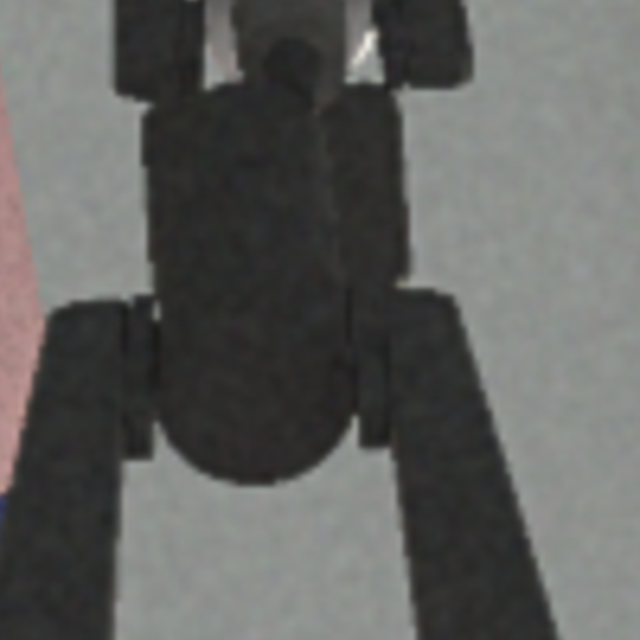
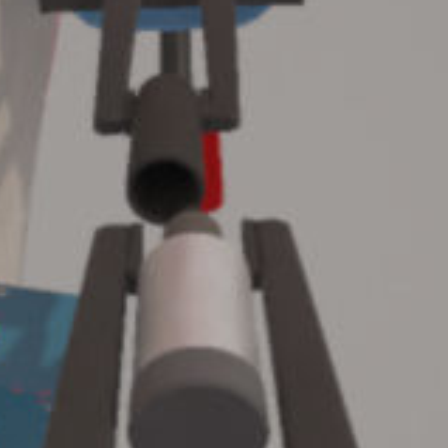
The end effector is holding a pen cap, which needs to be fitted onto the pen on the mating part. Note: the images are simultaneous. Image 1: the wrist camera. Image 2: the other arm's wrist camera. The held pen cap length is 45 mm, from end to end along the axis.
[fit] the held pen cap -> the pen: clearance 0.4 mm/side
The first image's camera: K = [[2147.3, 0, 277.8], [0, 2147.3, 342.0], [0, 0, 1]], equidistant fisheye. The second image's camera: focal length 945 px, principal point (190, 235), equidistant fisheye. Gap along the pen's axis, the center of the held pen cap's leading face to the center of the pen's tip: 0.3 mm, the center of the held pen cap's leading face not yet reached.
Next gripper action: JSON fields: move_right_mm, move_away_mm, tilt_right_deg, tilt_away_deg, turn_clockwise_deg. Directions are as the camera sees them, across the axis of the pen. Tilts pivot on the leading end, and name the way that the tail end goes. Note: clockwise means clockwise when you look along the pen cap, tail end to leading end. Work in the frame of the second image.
{"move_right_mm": 4.7, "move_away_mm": 4.2, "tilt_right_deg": 0, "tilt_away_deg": -2, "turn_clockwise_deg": 0}
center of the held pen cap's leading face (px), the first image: (247, 151)
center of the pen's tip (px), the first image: (296, 104)
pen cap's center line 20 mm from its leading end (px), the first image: (250, 247)
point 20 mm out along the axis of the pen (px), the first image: (305, 201)
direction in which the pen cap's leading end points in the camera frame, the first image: [-0.03, -0.47, 0.88]
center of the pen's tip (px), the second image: (191, 213)
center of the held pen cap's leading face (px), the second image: (165, 191)
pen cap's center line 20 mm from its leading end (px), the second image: (166, 147)
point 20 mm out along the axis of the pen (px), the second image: (190, 165)
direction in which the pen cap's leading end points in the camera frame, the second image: [0.01, 0.47, -0.88]
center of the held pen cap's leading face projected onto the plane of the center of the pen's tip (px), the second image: (165, 192)
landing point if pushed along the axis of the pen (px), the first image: (247, 150)
